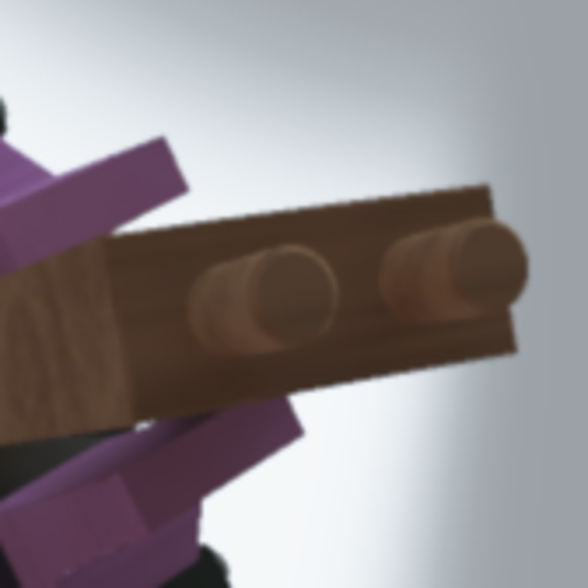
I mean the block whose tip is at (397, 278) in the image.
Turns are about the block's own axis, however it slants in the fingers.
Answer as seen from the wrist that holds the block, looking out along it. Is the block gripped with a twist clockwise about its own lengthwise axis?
no
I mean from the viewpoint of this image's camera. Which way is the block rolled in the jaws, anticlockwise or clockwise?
clockwise
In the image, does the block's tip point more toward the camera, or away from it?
toward
